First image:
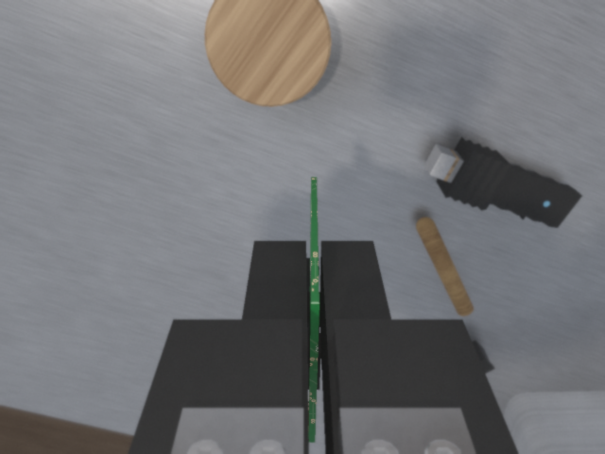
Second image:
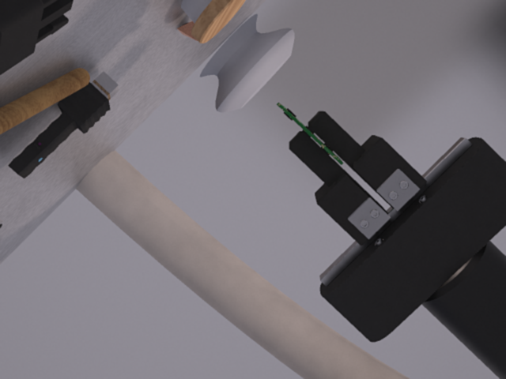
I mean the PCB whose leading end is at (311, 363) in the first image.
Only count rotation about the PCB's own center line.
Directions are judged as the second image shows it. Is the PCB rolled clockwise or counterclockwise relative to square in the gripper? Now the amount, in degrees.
1 deg counterclockwise
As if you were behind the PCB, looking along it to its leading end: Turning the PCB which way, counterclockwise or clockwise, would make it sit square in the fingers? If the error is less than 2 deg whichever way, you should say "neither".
neither
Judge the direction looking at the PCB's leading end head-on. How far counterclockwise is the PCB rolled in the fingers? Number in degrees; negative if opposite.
1
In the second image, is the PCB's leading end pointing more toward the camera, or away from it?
Toward
